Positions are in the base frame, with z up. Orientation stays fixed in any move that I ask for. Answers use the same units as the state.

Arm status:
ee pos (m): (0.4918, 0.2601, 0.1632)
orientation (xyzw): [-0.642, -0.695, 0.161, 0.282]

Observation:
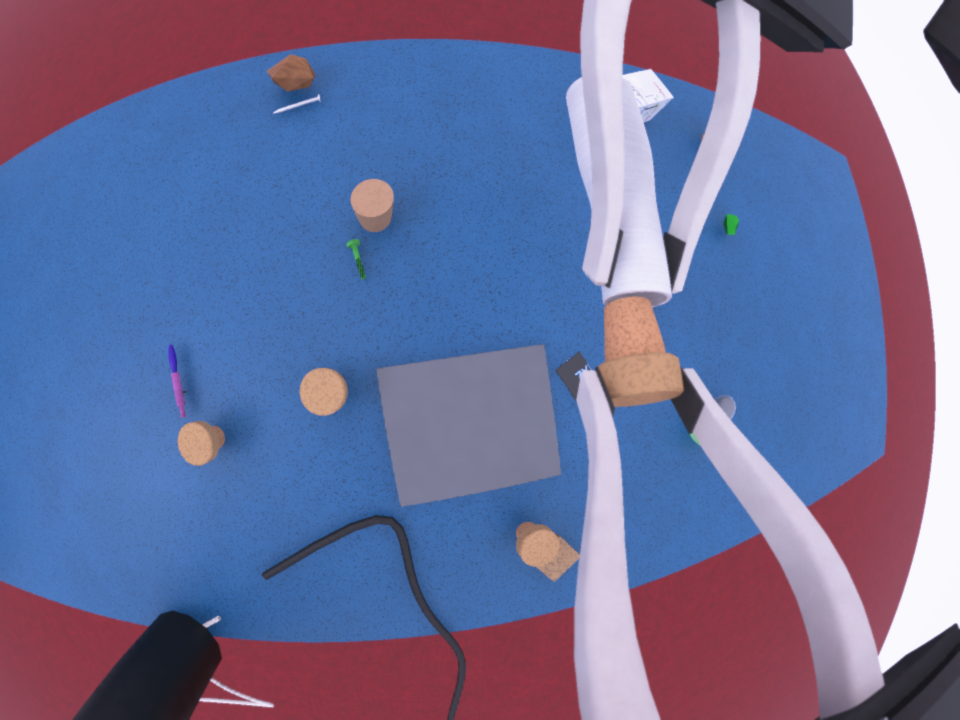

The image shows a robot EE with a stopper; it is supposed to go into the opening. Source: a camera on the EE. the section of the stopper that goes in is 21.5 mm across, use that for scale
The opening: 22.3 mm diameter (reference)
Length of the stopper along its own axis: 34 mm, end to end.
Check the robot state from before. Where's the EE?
(0.4918, 0.2601, 0.1632)
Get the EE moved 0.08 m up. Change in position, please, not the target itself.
(0.0000, 0.0000, 0.0800)
